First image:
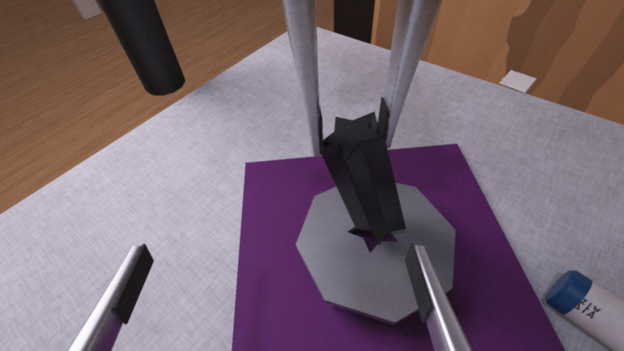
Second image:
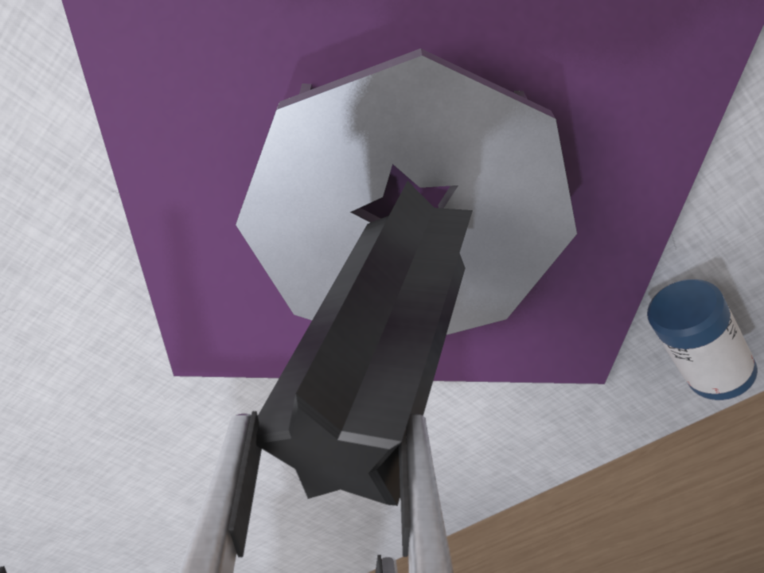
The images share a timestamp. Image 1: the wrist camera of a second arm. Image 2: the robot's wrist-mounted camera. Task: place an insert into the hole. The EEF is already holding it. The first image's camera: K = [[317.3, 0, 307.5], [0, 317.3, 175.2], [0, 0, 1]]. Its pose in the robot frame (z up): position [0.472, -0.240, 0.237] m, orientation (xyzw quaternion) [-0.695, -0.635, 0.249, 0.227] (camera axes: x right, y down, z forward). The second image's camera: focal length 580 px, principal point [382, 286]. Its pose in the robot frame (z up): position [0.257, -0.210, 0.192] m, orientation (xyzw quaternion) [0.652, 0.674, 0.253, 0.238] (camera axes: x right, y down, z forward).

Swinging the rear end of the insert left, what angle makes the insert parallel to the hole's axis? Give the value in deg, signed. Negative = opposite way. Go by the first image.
-16

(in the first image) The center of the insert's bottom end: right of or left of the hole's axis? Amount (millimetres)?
right, 4.2 mm

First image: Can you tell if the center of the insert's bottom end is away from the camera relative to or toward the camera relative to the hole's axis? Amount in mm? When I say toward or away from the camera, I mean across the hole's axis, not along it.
away, 1.7 mm

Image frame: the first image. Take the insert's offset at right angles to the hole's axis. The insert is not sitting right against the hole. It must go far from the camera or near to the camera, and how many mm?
Near to the camera, by 1.7 mm.

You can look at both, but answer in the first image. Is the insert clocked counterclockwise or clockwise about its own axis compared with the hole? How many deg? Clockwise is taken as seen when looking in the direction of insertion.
counterclockwise, 2°

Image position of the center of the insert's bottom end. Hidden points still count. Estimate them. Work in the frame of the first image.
[381, 222]

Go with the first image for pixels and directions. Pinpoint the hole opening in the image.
[373, 229]

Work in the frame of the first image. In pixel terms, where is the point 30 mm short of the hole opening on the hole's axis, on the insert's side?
[377, 206]

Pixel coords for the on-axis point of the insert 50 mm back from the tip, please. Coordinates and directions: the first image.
[366, 178]

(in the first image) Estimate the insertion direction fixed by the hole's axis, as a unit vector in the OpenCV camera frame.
[0.06, 0.63, 0.77]

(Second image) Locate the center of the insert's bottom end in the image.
[423, 230]

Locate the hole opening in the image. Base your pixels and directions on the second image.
[407, 213]

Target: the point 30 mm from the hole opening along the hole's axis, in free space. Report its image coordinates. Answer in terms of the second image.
[412, 272]

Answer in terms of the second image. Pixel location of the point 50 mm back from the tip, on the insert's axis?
[379, 335]

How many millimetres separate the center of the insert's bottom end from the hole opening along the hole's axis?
9.3 mm

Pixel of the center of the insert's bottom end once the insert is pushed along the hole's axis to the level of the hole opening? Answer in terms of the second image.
[421, 214]

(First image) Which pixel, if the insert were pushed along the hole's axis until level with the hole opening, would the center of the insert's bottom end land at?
[379, 228]

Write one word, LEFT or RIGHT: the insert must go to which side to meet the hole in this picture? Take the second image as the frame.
LEFT

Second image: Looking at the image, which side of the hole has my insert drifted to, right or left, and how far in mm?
Right, 4.5 mm
